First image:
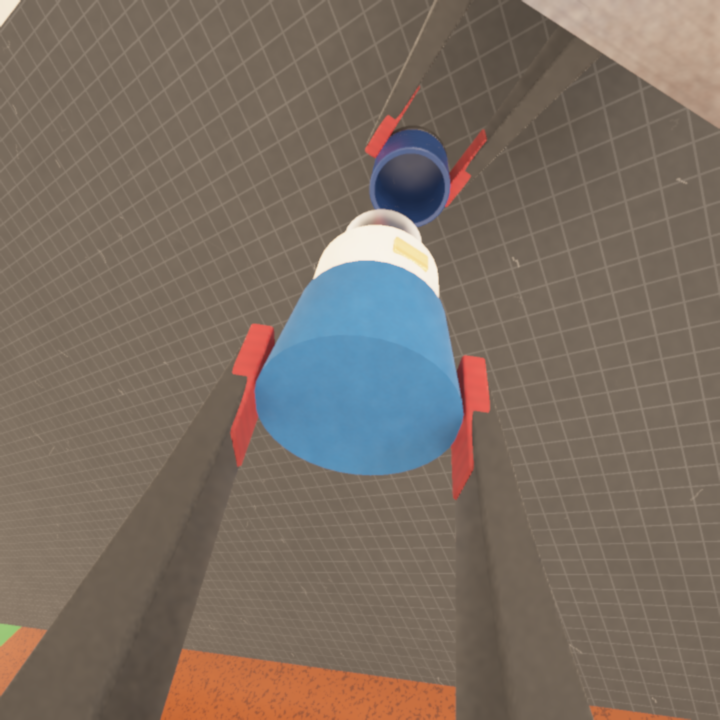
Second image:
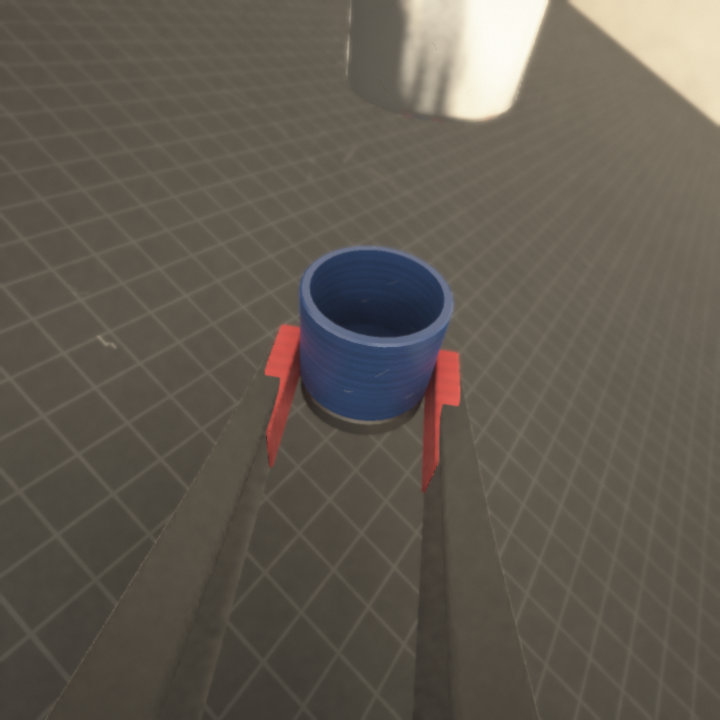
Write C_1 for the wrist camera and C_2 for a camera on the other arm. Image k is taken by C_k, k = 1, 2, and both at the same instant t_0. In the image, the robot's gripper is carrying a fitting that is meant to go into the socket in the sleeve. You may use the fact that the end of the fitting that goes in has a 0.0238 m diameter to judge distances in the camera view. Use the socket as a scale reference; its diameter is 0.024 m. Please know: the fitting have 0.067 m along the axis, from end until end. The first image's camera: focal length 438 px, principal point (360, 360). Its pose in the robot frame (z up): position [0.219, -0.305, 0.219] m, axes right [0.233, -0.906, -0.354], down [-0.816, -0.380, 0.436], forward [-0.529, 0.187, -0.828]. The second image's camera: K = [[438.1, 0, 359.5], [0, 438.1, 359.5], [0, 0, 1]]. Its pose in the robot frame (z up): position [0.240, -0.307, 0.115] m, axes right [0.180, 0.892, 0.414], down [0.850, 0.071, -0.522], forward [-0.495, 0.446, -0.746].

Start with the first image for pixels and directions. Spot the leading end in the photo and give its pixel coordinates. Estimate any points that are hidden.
(382, 246)

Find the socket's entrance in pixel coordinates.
(409, 190)

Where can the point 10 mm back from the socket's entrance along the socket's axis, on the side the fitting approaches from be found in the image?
(408, 202)

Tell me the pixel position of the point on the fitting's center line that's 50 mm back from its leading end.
(365, 356)

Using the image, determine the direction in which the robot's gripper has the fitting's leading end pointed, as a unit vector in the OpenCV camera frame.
[0.11, -0.67, 0.73]

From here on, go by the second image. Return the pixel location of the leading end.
(429, 91)

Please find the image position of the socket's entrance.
(377, 289)

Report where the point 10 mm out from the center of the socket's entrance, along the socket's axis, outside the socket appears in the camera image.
(385, 240)

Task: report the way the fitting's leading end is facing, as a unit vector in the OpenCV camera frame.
[-0.09, 0.67, 0.74]

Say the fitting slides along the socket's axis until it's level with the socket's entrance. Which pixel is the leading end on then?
(396, 262)

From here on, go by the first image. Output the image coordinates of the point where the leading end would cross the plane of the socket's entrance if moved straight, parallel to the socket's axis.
(388, 206)

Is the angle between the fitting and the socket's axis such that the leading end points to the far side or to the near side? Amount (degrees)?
0 degrees

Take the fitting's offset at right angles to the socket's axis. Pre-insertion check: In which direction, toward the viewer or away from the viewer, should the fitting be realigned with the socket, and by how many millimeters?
Toward the viewer, 6 mm

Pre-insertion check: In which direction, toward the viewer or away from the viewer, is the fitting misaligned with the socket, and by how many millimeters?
Away from the viewer, 6 mm
